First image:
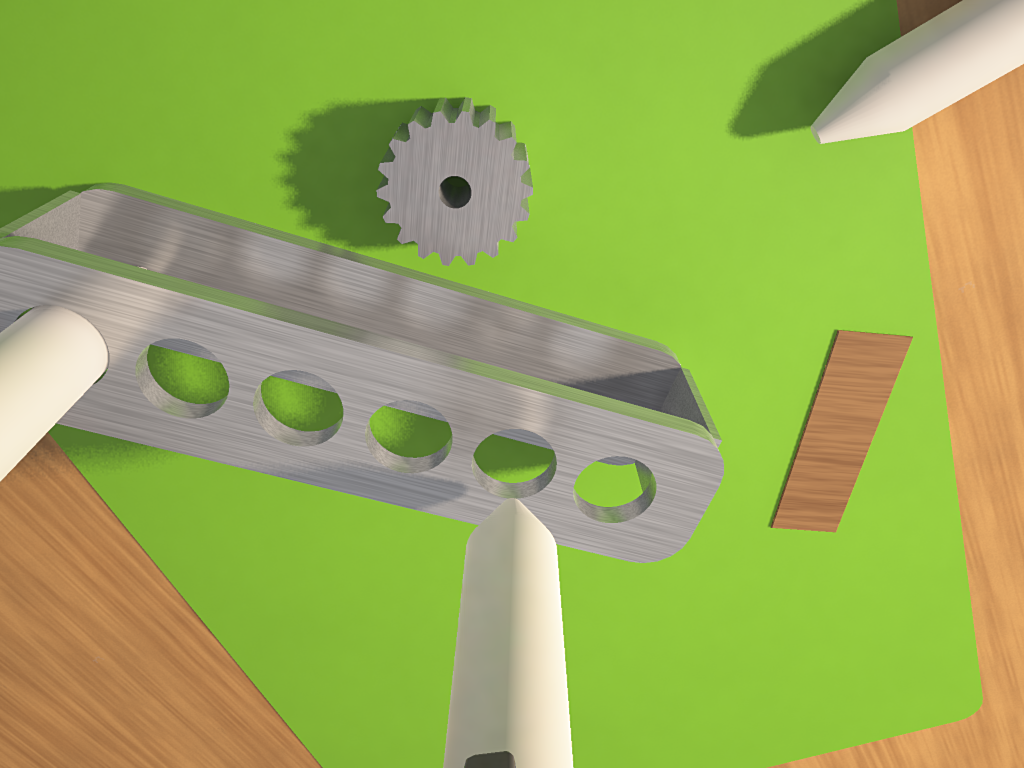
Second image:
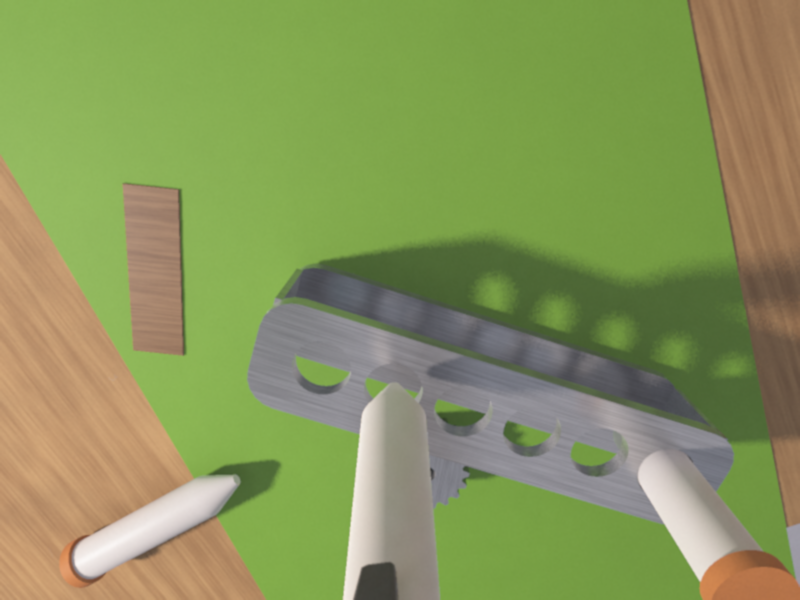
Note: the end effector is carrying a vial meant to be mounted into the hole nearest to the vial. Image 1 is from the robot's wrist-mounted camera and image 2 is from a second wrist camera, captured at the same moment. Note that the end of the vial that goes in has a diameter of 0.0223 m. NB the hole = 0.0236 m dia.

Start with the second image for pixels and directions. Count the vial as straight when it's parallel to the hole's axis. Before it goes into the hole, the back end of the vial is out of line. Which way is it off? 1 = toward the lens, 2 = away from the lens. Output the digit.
2
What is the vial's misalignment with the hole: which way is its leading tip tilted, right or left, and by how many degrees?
Left, 1.6 degrees
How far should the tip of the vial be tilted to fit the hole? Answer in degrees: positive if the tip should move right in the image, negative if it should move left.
+1.6°
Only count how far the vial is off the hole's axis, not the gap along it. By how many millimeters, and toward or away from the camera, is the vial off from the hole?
6 mm toward the camera.
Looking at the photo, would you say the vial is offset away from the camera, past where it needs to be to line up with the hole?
No
